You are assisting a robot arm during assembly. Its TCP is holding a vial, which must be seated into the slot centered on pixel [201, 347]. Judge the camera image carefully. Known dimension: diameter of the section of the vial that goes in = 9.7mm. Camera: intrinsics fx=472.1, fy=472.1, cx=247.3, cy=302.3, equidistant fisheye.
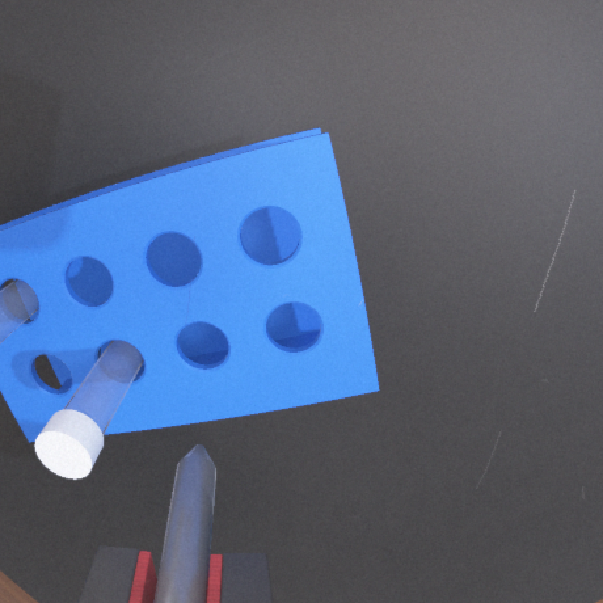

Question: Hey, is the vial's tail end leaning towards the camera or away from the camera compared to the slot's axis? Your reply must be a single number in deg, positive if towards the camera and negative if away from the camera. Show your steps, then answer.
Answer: If it were straight, the vial would be seen about 42° from end-on
It's seen about 41° from end-on
Its tail end leans 42 - 41 = 1° towards the camera, so its tip points away from the camera
Answer: 1
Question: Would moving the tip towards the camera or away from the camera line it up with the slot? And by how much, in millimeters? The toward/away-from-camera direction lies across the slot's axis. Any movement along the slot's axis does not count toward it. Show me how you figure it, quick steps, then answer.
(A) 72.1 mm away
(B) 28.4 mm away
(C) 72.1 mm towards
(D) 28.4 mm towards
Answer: Tip at (199, 447), slot at (201, 347)
Gap along the axis ≈ 1.2 mm
Pushed straight in, it lands at (200, 444)
Its miss has a component of 92.9 px away from the camera
Scale that way ≈ 3.27 px/mm
Offset = 92.9 / 3.27 = 28.4 mm
Answer: D
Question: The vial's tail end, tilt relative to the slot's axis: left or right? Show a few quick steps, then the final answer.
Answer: Tip at (199, 447)
30 mm back along its center line: (188, 537)
If it were straight, that would be at (175, 536)
The difference has a component of 12.0 px right
At about 4.76 px/mm, that's 12.0 / 4.76 = 2.5 mm
Its tail end leans asin(2.5 / 30) = 5° that way, so its tip points left
Answer: right
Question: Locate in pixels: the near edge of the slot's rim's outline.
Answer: (208, 325)
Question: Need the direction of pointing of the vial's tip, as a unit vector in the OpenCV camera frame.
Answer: [0.00, -0.39, 0.92]
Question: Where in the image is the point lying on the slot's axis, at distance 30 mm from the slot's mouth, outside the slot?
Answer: (172, 429)
